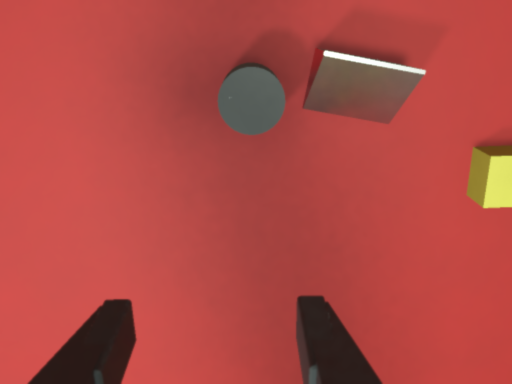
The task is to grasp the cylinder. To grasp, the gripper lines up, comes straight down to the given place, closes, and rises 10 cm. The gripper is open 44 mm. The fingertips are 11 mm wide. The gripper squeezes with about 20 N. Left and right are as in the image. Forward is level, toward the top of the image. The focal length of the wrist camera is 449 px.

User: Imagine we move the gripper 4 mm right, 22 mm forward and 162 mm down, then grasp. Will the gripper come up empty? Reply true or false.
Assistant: true

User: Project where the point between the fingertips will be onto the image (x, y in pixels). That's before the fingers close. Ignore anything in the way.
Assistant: (239, 119)

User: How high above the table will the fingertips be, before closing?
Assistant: 13 mm
